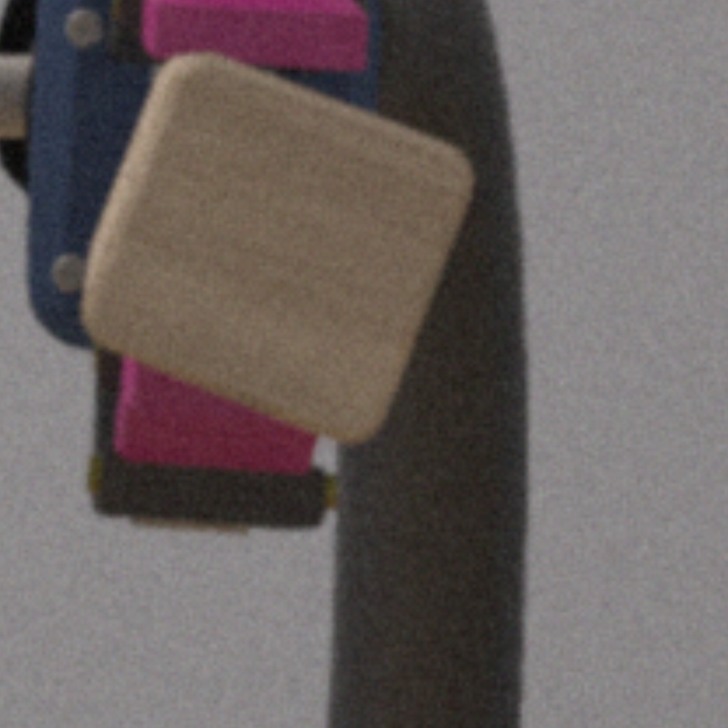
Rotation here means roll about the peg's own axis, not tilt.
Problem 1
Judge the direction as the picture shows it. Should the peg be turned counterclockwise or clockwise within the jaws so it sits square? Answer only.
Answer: counterclockwise
